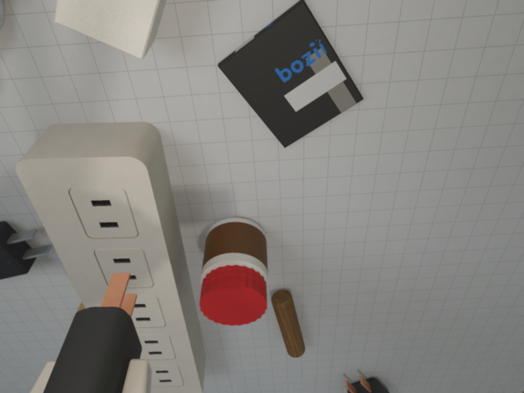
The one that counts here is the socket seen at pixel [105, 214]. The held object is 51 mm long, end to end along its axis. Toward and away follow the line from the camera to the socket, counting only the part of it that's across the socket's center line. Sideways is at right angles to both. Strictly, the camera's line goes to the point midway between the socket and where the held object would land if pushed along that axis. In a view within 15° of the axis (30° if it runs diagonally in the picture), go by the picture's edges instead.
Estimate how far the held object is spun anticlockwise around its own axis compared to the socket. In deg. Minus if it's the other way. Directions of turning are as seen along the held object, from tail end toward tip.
-1
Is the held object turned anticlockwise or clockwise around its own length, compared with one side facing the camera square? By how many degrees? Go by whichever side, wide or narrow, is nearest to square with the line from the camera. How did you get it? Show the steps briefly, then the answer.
Across its tip, its midline runs from (117, 284) to (133, 284)
Square to the camera, that would run from (117, 282) to (133, 286)
So it's rolled about 22° anticlockwise
Final answer: 22° anticlockwise
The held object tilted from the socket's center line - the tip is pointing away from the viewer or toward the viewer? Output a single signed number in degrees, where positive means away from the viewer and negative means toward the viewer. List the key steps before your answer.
Tip at (125, 284)
30 mm back along its center line: (102, 358)
If it were straight, that would be at (102, 358)
The difference has a component of 0.2 px away from the viewer
At about 1.59 px/mm, that's 0.2 / 1.59 = 0.1 mm
Its tail end leans asin(0.1 / 30) = 0° that way
Final answer: 0
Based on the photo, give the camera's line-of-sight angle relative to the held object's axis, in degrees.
54
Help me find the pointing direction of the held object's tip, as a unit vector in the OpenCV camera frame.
[-0.02, -0.63, 0.77]
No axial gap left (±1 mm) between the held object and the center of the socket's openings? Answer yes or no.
no
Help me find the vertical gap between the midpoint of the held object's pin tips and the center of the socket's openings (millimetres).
33.2
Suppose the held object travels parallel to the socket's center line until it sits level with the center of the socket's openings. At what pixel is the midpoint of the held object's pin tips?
(144, 224)
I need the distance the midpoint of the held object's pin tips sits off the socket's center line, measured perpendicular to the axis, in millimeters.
17.2
